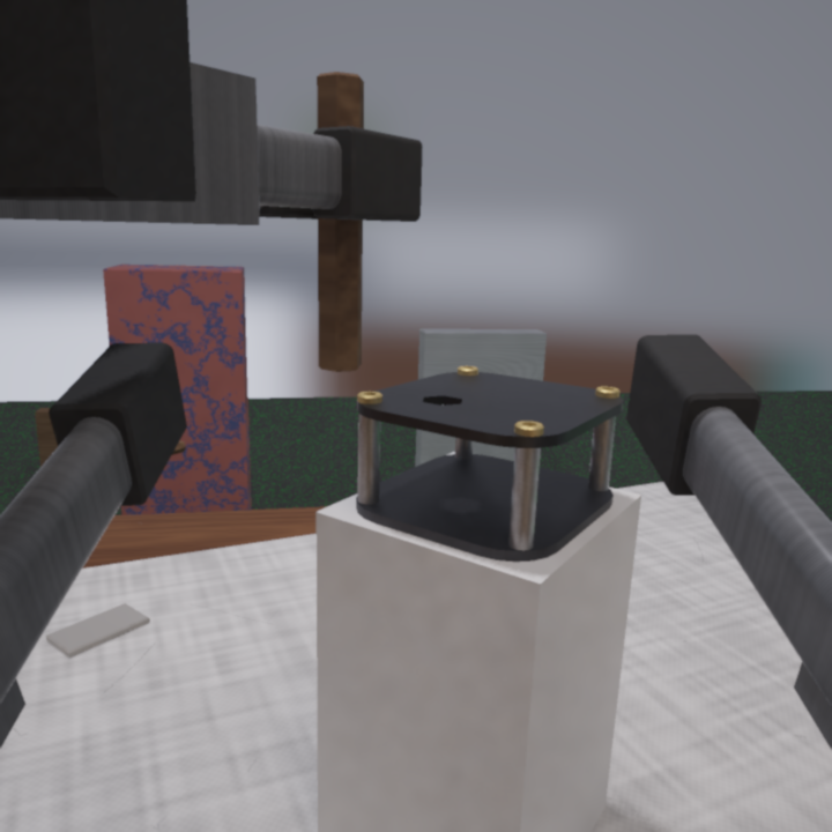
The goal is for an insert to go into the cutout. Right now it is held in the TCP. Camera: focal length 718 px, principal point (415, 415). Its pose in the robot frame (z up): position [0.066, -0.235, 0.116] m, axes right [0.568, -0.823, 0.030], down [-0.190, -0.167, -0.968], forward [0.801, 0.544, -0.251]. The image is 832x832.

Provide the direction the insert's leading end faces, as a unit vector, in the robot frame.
[0.00, 0.00, -1.00]
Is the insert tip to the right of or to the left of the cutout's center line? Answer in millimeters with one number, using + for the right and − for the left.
-21.7
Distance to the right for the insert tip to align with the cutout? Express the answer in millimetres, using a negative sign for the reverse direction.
21.7
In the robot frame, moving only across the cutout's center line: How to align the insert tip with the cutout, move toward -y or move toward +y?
-y
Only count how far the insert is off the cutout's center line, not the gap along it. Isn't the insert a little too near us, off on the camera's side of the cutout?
Yes
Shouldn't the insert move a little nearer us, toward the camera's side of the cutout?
No
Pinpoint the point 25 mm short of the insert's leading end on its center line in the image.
(340, 236)
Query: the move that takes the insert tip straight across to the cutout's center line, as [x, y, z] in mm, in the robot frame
[30.1, -5.0, 0.0]
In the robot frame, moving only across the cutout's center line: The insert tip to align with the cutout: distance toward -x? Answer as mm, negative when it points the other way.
-30.1
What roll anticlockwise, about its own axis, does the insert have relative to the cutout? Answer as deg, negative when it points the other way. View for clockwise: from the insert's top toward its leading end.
-0.3
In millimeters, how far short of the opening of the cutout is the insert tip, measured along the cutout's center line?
11.0 mm
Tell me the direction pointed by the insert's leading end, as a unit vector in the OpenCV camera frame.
[-0.03, 0.97, 0.25]
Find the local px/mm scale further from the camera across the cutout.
1.0
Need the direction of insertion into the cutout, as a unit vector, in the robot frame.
[0.00, 0.00, -1.00]
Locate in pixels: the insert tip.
(340, 368)
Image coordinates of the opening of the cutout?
(442, 400)
